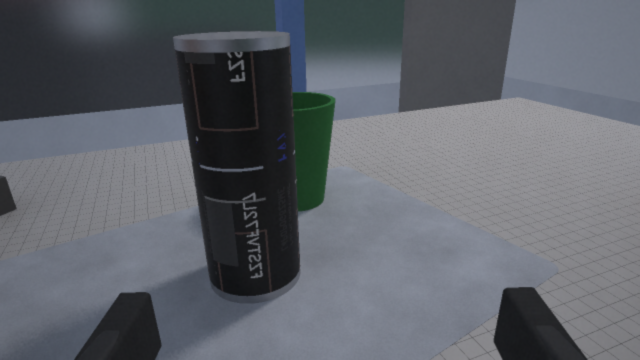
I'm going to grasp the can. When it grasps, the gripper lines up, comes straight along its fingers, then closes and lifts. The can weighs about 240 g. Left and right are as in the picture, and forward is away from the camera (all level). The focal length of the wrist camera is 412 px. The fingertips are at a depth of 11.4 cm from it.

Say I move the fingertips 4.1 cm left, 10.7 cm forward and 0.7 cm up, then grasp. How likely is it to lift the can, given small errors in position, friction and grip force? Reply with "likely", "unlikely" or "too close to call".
too close to call
